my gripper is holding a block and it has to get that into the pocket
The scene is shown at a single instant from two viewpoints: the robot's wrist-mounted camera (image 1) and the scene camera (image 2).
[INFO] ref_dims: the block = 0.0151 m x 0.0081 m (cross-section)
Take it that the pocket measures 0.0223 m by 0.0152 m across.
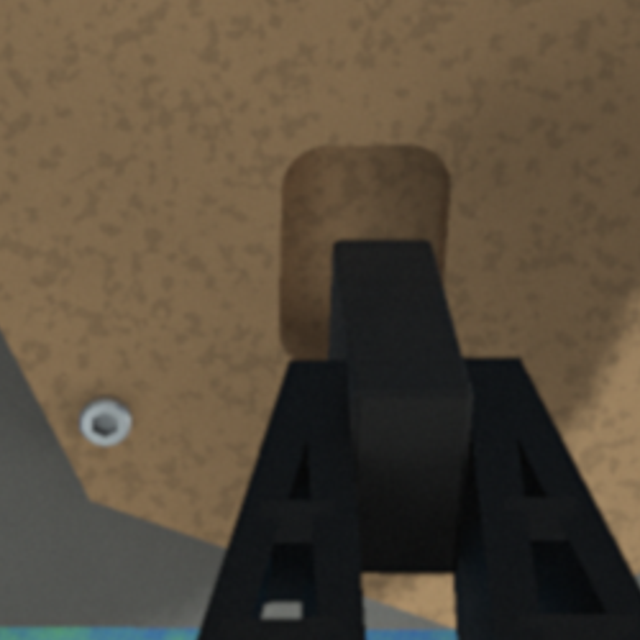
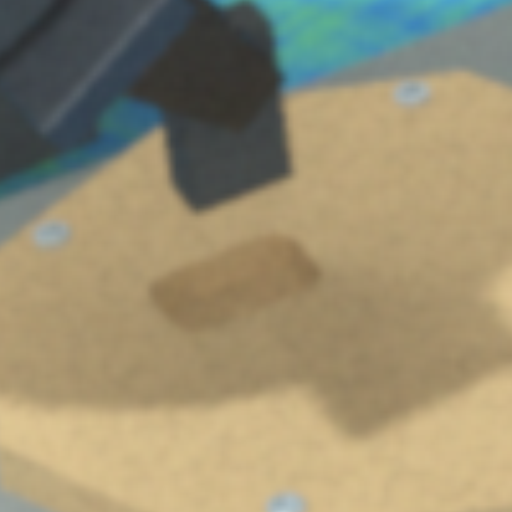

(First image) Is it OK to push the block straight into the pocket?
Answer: Yes. It's lined up and straight, so push it straight in.
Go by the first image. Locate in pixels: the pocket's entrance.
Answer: (362, 260)
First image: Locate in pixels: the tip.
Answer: (377, 321)
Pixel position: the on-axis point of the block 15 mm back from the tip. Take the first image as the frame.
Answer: (393, 407)
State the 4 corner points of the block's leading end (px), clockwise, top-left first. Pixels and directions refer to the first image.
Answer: (337, 242), (426, 242), (415, 397), (331, 397)
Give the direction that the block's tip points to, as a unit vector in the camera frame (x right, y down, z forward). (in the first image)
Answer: [0.03, -0.51, 0.86]
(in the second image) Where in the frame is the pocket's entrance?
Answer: (235, 282)
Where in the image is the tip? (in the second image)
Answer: (233, 183)
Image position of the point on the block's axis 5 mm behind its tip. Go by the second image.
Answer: (228, 154)
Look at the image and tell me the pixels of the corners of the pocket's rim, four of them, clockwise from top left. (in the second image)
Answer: (138, 284), (282, 226), (332, 280), (186, 339)
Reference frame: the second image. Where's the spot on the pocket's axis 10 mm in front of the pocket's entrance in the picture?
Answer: (227, 225)
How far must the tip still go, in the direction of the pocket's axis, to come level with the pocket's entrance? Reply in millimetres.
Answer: 17 mm
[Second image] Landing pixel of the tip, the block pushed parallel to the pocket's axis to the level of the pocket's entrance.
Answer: (246, 277)
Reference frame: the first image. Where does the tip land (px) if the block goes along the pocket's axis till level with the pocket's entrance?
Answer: (363, 243)
